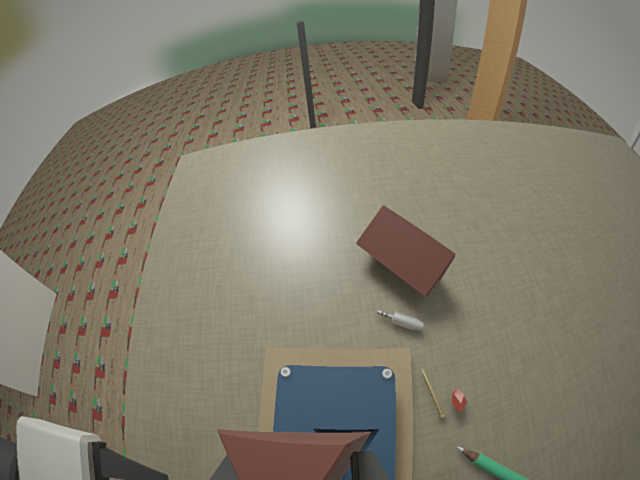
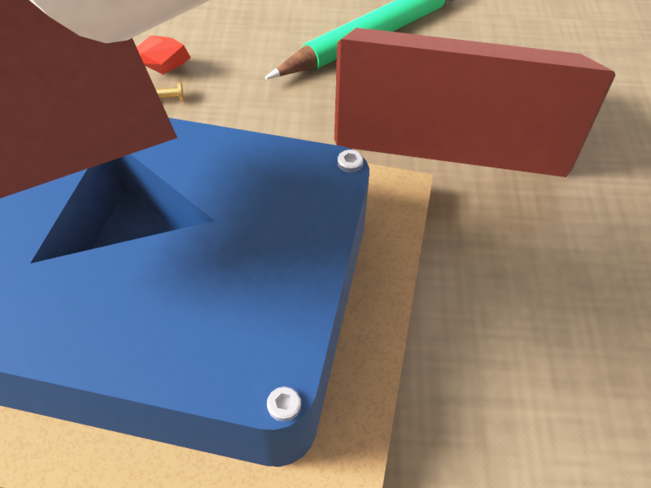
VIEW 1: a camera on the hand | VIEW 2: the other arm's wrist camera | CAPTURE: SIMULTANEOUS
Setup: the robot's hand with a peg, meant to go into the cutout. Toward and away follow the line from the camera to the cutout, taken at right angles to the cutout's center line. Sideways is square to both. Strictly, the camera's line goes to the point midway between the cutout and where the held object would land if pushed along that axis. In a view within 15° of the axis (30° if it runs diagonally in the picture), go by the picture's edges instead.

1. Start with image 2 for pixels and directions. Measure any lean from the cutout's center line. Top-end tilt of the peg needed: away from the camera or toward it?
The top end needs tilting 5° away from the camera.
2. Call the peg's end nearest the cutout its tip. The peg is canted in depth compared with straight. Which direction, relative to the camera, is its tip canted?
Away from the camera
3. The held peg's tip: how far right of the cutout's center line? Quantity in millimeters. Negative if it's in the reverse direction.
-5.0
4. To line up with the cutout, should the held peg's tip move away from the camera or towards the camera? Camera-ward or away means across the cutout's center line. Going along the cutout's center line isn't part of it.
Away
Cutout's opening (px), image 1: (345, 447)
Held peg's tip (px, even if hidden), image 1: (331, 453)
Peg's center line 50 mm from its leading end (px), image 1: (303, 466)
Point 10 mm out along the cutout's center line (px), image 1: (345, 449)
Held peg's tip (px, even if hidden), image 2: (64, 131)
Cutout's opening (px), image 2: (118, 203)
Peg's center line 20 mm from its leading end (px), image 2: (12, 57)
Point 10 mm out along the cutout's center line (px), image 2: (107, 174)
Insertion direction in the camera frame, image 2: [-0.02, 0.60, 0.80]
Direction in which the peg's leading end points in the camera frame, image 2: [0.08, 0.48, 0.87]
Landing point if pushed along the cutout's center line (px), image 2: (104, 226)
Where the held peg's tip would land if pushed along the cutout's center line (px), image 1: (333, 446)
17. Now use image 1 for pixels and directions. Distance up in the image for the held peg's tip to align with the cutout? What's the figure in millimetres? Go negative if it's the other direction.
-0.8
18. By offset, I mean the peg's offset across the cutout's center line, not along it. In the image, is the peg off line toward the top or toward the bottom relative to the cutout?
Toward the top
